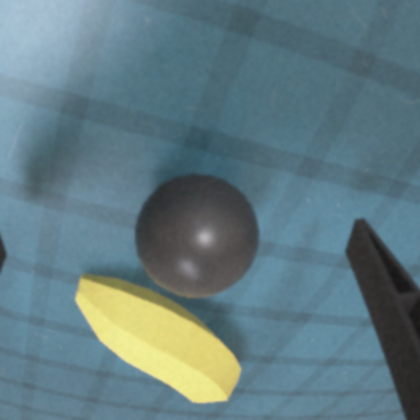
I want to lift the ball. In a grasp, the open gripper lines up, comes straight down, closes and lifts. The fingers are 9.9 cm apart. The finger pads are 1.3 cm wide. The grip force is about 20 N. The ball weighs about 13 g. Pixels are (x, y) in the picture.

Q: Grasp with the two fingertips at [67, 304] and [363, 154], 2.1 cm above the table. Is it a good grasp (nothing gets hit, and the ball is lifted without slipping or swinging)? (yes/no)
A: yes
